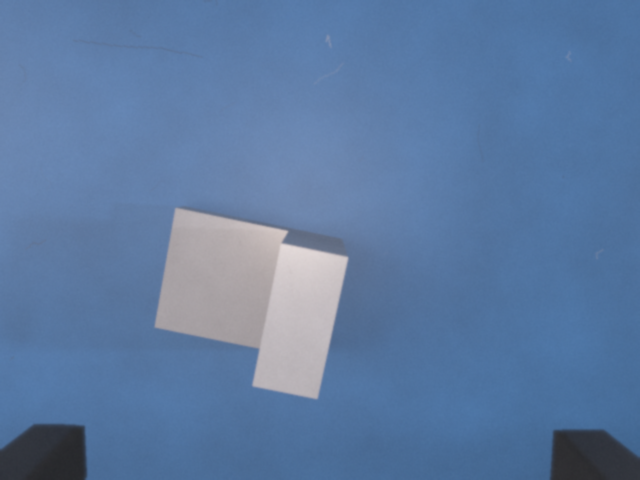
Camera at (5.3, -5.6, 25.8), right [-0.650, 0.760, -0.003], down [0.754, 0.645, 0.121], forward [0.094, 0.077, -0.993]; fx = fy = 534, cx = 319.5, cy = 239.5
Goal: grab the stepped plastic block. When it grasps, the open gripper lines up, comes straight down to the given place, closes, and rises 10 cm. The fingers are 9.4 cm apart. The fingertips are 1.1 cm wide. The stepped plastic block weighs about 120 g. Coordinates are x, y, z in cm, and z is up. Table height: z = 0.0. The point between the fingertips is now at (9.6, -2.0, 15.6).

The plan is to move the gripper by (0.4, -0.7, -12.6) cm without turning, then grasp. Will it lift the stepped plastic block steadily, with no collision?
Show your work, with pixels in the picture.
Open fingertips: (194, 298) and (409, 300)
Their height above the table: 3.0 cm
Way in: clear.
The fingers overlap it by 2.9 cm from their tips.
Width at the pads: 2.8 cm
Once gripped, the pads press on it about 10° from head-on.
Weight: about 120 g
Center of mass: (273, 294), 1.3 cm horizontally from the middle of where it's gripped
The pads can hold that.
Answer: Yes.

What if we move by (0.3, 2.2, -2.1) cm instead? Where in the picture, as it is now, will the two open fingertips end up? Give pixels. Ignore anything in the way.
(189, 470) and (571, 474)

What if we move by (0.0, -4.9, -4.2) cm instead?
(11, 262) and (355, 265)

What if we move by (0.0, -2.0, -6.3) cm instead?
(123, 309) and (419, 311)

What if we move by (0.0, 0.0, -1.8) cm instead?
(119, 410) and (517, 414)

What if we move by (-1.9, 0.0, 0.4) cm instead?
(136, 392) and (626, 397)

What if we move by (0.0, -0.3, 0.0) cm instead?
(73, 440) and (538, 444)

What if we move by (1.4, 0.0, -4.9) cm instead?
(130, 400) and (447, 403)
